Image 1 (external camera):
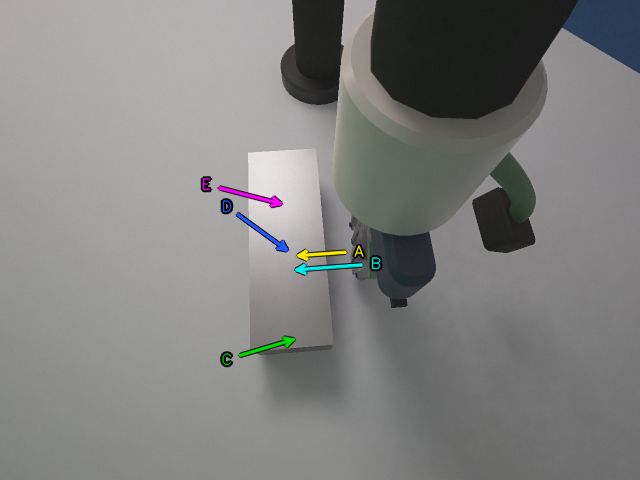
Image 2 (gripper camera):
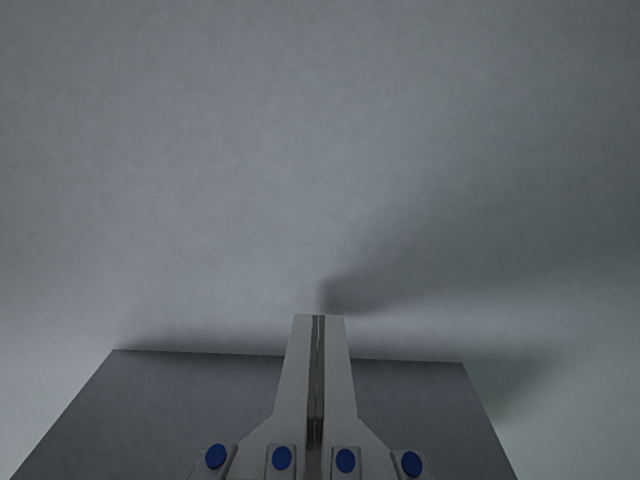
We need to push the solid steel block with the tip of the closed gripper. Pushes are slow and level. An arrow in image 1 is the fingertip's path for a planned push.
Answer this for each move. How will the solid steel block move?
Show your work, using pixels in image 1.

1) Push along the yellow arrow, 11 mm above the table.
Center of mass: [289, 249]
Path: [345, 252] to [298, 255]
The line of the push goes through the center of mass.
That leaves almost no lever to turn it.
Answer: It slides along with almost no turn.
